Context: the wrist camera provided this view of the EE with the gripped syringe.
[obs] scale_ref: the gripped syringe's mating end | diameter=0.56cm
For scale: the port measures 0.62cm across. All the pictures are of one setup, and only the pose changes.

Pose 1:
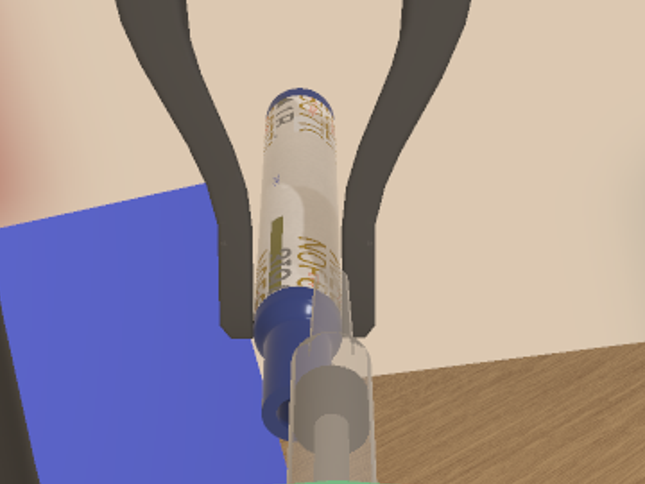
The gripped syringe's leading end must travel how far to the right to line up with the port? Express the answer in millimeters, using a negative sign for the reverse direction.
-5

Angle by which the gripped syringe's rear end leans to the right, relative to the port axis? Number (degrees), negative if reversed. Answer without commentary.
-1

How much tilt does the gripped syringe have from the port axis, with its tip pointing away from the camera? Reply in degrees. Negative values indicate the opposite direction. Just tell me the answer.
0
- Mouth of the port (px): (297, 414)
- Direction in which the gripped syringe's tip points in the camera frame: [-0.02, -0.68, 0.74]
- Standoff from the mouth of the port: 6 mm

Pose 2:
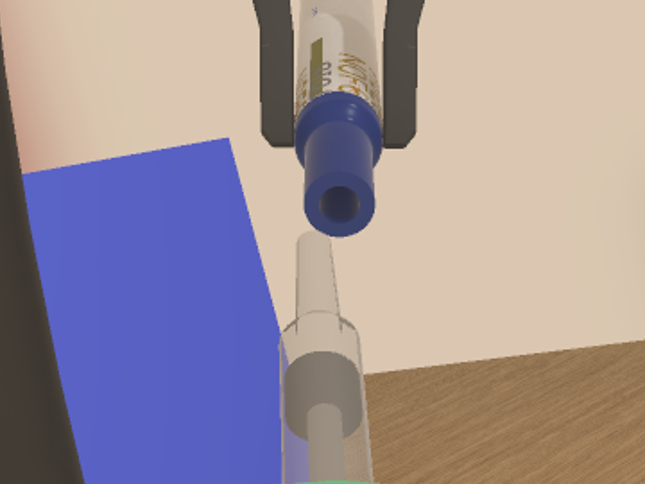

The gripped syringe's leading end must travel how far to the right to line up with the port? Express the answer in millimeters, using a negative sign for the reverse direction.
+4

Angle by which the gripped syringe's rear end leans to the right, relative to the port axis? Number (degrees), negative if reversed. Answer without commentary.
+3

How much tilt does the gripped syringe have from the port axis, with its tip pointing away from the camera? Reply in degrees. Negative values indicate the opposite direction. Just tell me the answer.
-7
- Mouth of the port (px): (339, 205)
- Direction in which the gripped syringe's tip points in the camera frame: [-0.06, -0.76, 0.65]
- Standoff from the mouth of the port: 27 mm

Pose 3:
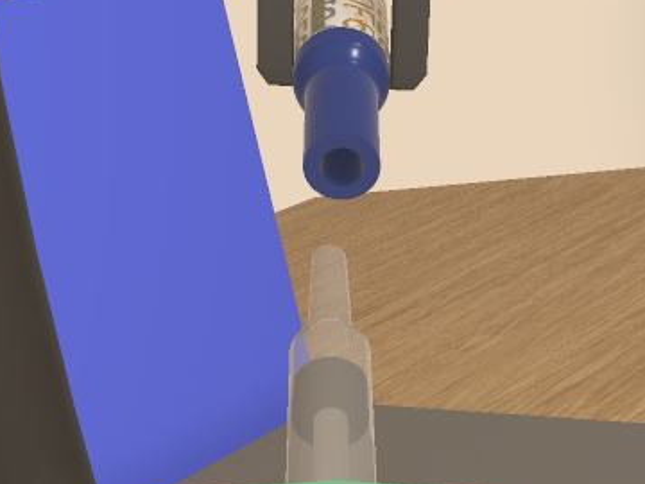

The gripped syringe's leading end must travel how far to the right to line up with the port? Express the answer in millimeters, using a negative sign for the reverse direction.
+2

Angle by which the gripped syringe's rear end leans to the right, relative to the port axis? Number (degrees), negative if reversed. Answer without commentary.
+1

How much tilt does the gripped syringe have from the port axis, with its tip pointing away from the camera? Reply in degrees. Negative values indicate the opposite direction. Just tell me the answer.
+5
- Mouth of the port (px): (341, 167)
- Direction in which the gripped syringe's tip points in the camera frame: [-0.02, -0.73, 0.69]
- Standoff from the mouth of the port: 18 mm

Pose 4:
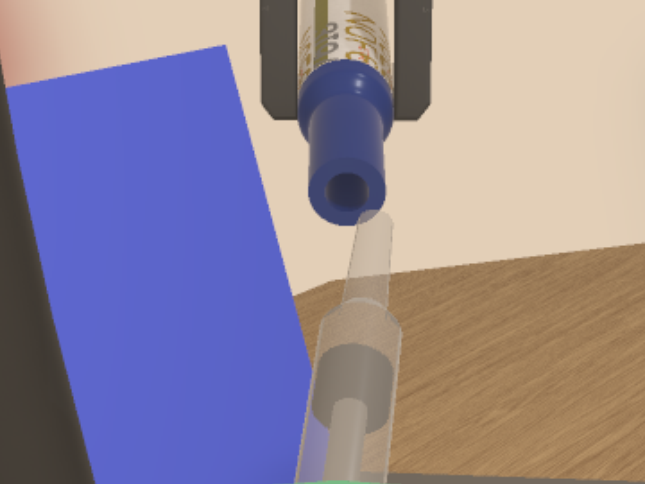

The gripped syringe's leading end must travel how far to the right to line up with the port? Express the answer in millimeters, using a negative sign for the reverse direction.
-4

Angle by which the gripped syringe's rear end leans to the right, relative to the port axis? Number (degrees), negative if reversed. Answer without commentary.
-7

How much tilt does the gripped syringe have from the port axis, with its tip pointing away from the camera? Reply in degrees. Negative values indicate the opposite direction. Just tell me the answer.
-6
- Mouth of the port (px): (347, 192)
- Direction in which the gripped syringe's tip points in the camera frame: [0.10, -0.80, 0.59]
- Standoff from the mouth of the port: 16 mm

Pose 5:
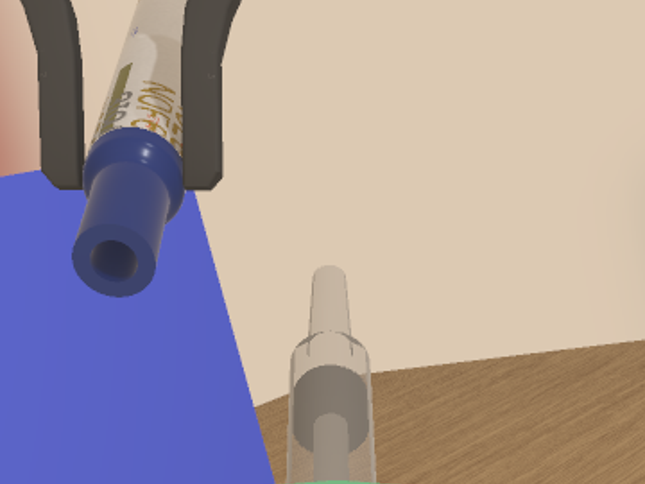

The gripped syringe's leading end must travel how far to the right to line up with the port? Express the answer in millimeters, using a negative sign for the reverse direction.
-28

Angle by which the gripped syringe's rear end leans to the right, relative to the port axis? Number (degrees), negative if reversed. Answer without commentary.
0

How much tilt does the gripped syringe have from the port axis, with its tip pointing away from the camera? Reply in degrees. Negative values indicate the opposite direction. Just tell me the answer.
0
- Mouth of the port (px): (114, 261)
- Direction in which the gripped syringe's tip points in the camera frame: [-0.02, -0.68, 0.74]
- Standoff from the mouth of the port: 0 mm

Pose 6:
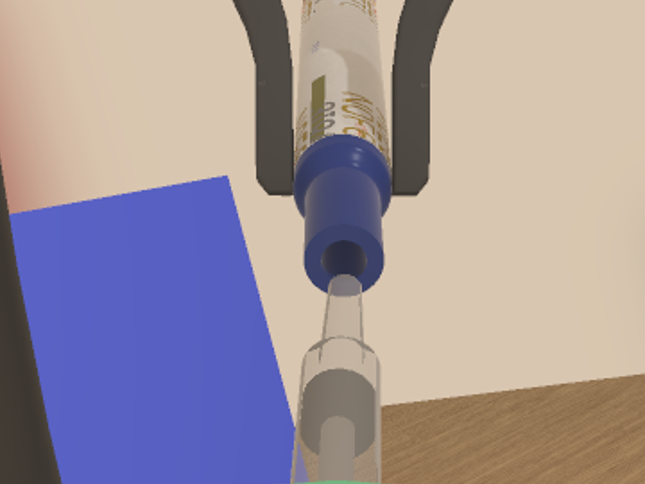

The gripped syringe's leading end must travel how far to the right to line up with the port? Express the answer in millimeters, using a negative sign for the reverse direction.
0

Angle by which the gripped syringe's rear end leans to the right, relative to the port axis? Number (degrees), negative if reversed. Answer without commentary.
-2

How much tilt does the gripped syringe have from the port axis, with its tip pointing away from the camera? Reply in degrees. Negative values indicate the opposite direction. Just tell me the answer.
0
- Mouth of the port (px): (344, 261)
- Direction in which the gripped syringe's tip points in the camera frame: [0.02, -0.66, 0.76]
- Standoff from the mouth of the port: 3 mm
